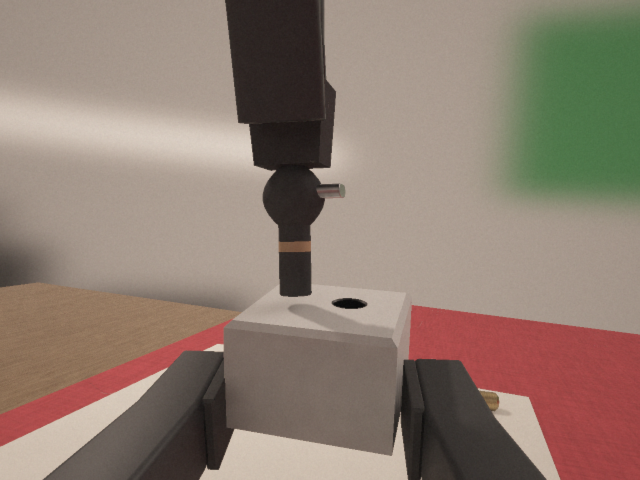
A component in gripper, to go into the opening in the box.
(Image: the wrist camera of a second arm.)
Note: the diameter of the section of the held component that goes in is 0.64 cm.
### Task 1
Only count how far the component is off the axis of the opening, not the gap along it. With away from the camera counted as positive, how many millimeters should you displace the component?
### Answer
2.4 mm
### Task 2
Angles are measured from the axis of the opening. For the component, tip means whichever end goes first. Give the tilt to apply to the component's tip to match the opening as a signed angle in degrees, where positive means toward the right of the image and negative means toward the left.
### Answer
-2°
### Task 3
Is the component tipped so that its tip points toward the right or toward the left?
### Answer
Its tip points toward the right.
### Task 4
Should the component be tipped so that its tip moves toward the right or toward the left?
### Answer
Its tip should move toward the left.
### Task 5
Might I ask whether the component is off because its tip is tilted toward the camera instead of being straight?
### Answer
Yes
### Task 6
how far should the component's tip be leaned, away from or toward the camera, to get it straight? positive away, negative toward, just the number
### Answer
+9°
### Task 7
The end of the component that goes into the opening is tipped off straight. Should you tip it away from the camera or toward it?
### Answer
away
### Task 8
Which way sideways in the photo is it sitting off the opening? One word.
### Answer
left
